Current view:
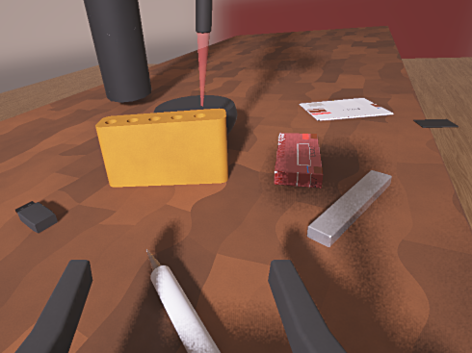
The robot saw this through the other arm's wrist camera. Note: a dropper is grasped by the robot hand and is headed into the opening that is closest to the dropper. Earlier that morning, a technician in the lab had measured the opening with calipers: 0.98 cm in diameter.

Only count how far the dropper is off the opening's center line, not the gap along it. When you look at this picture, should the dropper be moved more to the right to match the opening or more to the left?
left
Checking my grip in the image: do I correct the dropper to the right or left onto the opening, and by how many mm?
Left, 2.3 mm
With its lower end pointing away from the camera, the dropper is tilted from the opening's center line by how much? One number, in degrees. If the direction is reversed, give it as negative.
+5
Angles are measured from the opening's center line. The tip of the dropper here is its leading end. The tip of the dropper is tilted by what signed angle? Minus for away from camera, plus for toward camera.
-5°
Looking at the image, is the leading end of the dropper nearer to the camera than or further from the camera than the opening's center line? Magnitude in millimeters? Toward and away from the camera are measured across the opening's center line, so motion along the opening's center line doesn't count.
Hard to tell from this view: probably between 1.0 mm further and 11.0 mm further. I'd look again from closer, or from another side.
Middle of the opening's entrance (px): (200, 115)
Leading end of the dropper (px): (202, 105)
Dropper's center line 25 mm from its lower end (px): (202, 74)
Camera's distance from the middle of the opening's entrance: 24.1 cm
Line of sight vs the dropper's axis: 69 deg
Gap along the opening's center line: 6.7 mm
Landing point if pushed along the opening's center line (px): (202, 113)
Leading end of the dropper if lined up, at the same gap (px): (199, 107)
